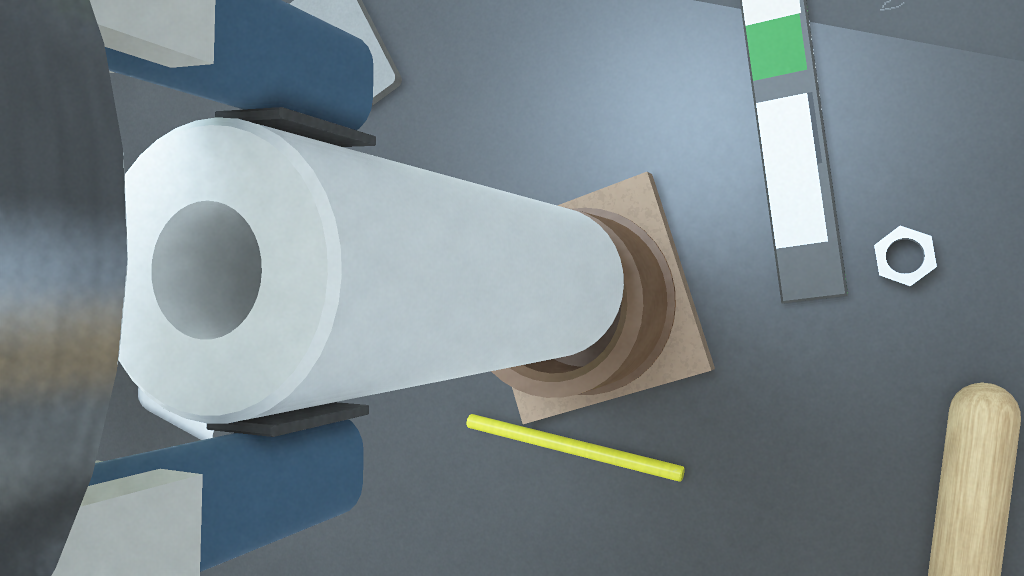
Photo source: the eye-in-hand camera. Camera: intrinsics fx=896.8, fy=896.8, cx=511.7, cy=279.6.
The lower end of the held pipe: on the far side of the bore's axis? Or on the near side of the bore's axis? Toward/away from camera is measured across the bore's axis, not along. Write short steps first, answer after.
Tip at (550, 282), bore at (549, 302)
Gap along the axis ≈ 11.4 mm
Pushed straight in, it lands at (566, 282)
Its miss has a component of 16.6 px to the near side
Scale that way ≈ 3.82 px/mm
Offset = 16.6 / 3.82 = 4.3 mm
=> near side
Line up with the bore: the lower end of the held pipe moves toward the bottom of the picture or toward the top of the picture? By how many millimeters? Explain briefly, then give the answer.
Tip at (550, 282), bore at (549, 302)
Gap along the axis ≈ 11.4 mm
Pushed straight in, it lands at (566, 282)
Its miss has a component of 19.3 px toward the top of the picture
Scale that way ≈ 4.05 px/mm
Offset = 19.3 / 4.05 = 4.8 mm
=> 4.8 mm down
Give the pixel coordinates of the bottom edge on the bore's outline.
(549, 373)
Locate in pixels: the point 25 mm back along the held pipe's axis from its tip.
(509, 280)
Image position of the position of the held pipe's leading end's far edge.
(481, 282)
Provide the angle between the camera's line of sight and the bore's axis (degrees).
20
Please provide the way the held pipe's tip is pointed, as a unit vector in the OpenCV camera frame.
[0.38, 0.01, 0.92]
